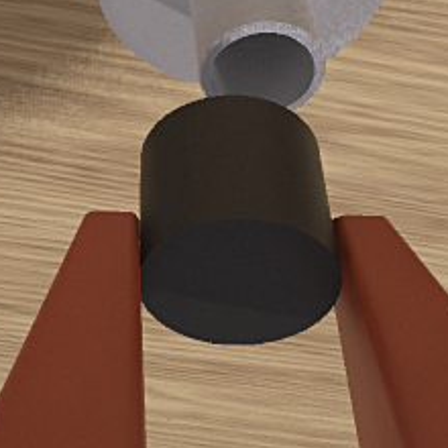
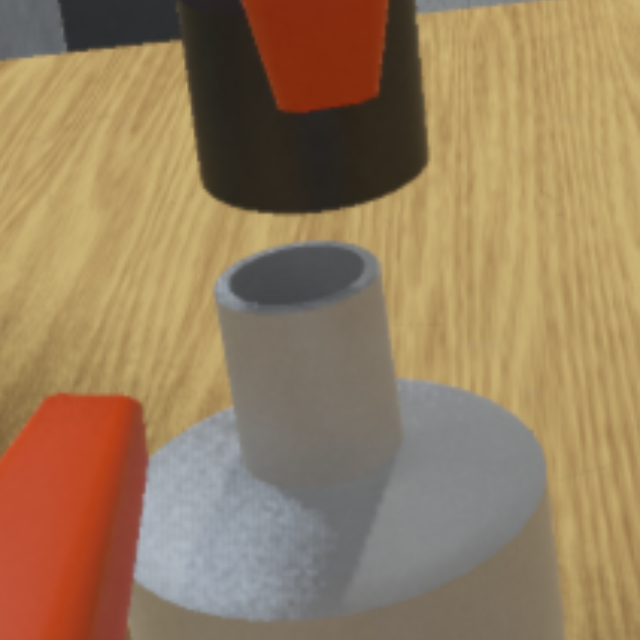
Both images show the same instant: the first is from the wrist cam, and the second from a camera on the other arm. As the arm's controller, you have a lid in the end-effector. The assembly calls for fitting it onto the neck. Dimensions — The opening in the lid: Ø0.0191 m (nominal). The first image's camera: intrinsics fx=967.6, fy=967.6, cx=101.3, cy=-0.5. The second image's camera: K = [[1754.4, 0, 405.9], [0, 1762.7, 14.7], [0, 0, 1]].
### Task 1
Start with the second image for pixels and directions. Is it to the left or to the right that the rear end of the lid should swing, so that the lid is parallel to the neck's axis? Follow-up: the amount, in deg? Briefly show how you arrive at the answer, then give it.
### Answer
Leading end at (315, 167)
10 mm back along its center line: (305, 72)
If it were straight, that would be at (301, 72)
The difference has a component of 3.4 px to the right
At about 10.19 px/mm, that's 3.4 / 10.19 = 0.3 mm
Its rear end leans asin(0.3 / 10) = 2° that way, so its leading end points to the left
Final answer: left, 2°
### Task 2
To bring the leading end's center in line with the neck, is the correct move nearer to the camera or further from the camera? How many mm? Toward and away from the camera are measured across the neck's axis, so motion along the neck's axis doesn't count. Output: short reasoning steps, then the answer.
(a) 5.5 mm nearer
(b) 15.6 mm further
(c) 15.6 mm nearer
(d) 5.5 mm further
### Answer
The second image: leading end at (315, 167), neck at (296, 274)
The first image: leading end at (229, 159), neck at (262, 73)
Let g be the gap along the axis, d the offset away from the second image's camera, and s the offset to the right in the second image
s ≈ 3.5 mm
In the second image it looks 10.1 mm out along the axis: 0.92 g + 0.4 d = 10.1
In the first image it looks -6.3 mm across the axis (right is positive): 0.95 d - 0.3 s = -6.3
Solving: g = 13.4 mm, d = -5.5 mm
Final answer: d
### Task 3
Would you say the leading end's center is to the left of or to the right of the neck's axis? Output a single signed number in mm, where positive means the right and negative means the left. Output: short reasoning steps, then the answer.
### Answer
Leading end at (315, 167), neck at (296, 274)
Gap along the axis ≈ 13.5 mm
Pushed straight on, it lands at (333, 290)
Its miss has a component of 34.0 px to the right
Scale that way ≈ 9.69 px/mm
Offset = 34.0 / 9.69 = 3.5 mm
Final answer: 3.5
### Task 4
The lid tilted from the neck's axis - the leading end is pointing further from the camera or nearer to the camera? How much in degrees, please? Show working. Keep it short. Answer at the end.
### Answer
If it were straight, the lid would be seen about 70° from end-on
It's seen about 67° from end-on
Its rear end leans 70 - 67 = 3° nearer to the camera, so its leading end points further from the camera
Final answer: further, 3°
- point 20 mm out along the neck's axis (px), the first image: (283, 178)
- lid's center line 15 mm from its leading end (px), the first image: (236, 252)
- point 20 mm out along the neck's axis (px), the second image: (269, 93)
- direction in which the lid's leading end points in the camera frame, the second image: [0.09, 0.95, 0.31]
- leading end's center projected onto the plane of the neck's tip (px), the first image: (219, 91)
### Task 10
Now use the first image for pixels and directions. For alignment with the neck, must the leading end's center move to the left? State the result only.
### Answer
no
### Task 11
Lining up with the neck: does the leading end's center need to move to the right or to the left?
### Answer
right
